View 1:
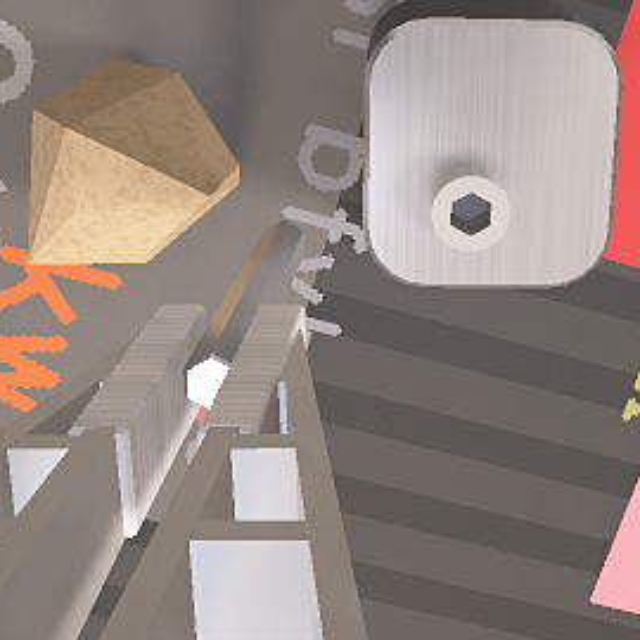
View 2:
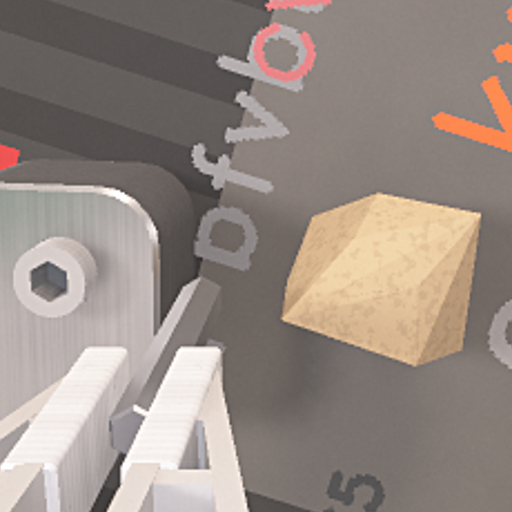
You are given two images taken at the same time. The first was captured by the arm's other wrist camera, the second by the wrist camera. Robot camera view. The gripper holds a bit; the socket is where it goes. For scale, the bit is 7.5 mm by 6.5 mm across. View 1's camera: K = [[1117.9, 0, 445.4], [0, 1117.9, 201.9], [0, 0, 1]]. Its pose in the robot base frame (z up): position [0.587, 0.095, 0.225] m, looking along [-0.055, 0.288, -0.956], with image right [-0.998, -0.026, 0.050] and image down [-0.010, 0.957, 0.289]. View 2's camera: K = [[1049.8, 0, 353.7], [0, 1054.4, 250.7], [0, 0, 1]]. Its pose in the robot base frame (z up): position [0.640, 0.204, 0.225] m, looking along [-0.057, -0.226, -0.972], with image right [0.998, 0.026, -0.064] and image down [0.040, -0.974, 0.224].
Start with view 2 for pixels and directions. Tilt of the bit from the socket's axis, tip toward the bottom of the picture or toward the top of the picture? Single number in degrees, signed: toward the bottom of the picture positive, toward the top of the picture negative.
-1.9
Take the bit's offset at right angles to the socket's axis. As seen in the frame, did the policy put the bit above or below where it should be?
Above
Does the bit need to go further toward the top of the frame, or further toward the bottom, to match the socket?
Further toward the bottom
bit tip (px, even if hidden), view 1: (284, 241)
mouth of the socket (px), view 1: (471, 214)
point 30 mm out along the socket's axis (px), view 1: (485, 275)
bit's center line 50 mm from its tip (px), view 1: (223, 362)
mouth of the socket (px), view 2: (49, 281)
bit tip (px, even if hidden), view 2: (203, 296)
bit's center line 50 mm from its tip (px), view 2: (146, 412)
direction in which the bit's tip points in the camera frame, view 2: [0.01, -0.26, 0.97]
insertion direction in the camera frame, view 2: [0.06, -0.22, 0.97]
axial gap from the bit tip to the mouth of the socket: 11 mm
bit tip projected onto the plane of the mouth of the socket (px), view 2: (215, 280)
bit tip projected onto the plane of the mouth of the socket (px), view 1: (290, 221)
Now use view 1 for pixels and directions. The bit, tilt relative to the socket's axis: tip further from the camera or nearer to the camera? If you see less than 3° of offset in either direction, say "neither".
neither
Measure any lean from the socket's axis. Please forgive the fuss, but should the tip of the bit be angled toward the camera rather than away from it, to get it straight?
Yes
